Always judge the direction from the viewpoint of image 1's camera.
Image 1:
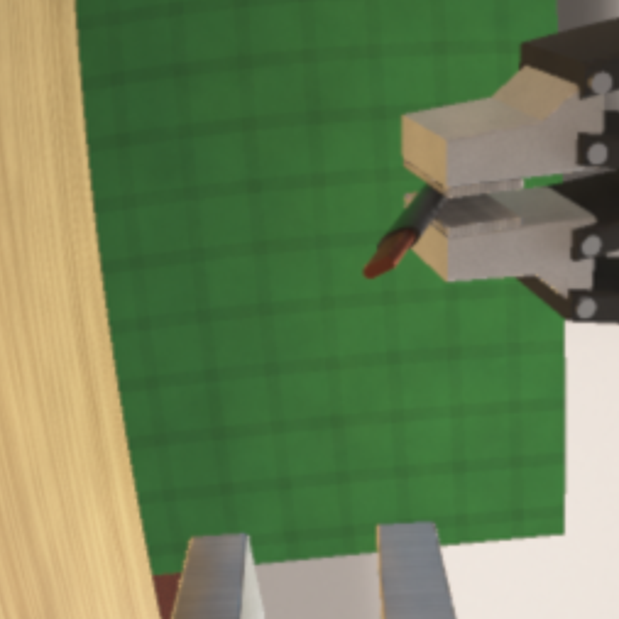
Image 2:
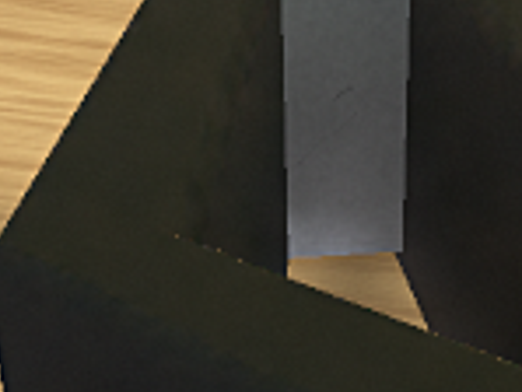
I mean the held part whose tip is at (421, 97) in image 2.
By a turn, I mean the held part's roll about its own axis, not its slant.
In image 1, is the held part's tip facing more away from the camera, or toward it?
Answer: Toward

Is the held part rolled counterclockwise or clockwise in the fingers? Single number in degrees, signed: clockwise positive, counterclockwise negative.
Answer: -30.1
